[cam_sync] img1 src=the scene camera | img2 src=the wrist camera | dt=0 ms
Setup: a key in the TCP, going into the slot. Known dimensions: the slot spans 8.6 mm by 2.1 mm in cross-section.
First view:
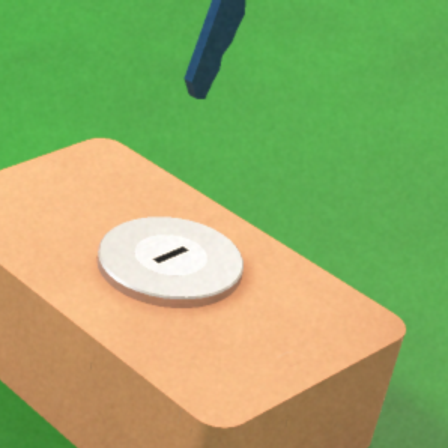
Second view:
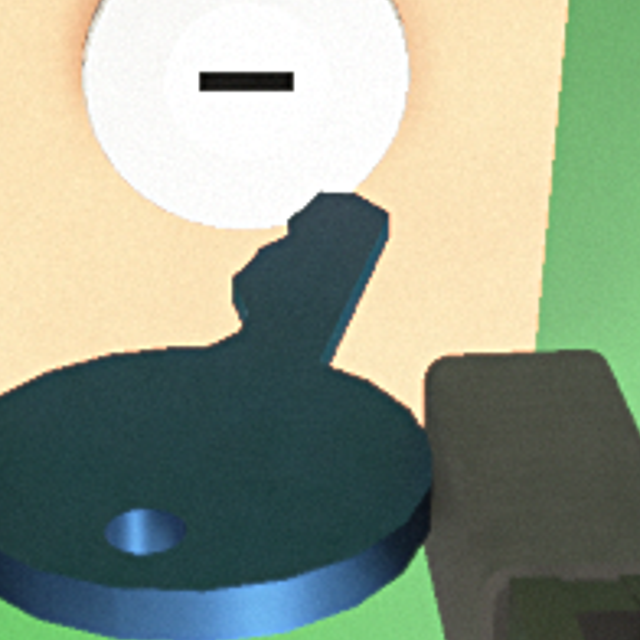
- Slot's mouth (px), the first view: x=170, y=255
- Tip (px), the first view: x=196, y=96
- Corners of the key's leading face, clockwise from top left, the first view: x=188, y=94, x=197, y=94, x=205, y=99, x=196, y=99
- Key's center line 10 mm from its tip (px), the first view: x=216, y=42
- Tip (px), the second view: x=337, y=203
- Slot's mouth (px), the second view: x=246, y=81
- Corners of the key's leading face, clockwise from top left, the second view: x=320, y=190, x=355, y=192, x=355, y=217, x=320, y=214
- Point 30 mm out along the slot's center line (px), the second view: x=264, y=218
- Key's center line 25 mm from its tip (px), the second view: x=251, y=363
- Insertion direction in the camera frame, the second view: [-0.01, -0.41, 0.91]
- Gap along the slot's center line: 37.7 mm
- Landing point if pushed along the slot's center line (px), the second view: x=300, y=33
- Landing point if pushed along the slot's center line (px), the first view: x=169, y=272
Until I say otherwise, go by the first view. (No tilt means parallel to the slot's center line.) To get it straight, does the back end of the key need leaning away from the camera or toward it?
Toward the camera
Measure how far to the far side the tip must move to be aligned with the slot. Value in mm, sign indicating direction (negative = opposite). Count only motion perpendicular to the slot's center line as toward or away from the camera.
+6.4
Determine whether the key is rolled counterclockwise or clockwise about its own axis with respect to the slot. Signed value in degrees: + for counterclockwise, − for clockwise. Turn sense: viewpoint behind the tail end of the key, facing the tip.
+2.5
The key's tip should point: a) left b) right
b
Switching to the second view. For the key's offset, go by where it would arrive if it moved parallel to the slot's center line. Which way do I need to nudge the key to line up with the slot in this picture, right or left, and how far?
Left, 5.3 mm
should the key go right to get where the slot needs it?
no
